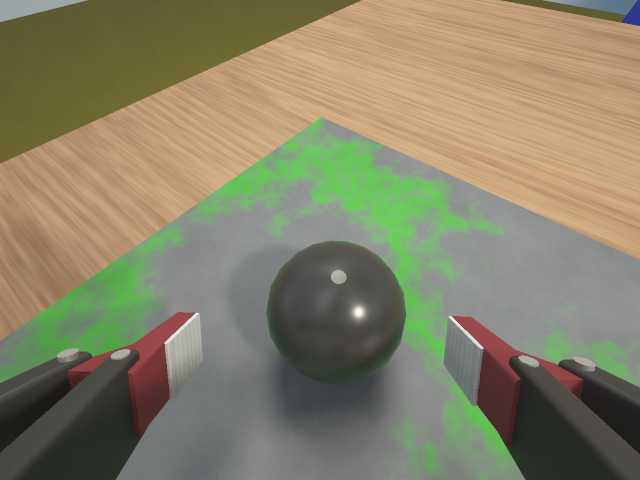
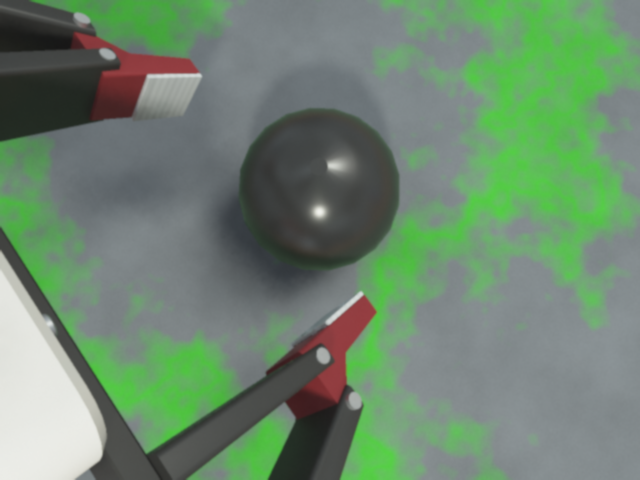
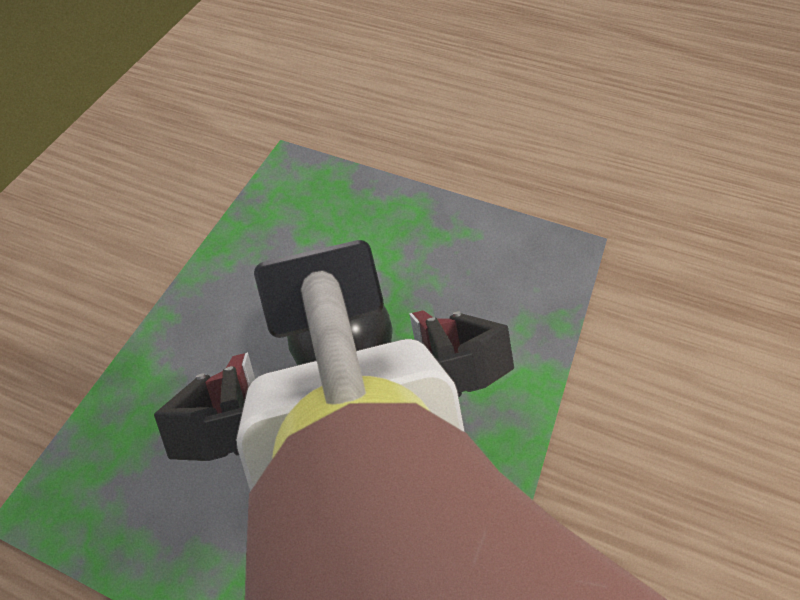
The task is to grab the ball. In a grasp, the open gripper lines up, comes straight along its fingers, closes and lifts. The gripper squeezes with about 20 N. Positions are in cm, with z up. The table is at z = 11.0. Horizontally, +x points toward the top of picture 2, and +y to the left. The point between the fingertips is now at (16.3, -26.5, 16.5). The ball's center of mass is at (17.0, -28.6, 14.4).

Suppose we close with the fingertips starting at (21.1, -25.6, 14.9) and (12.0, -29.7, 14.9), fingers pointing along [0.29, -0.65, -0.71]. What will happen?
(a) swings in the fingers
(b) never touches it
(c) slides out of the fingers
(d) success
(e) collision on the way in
d
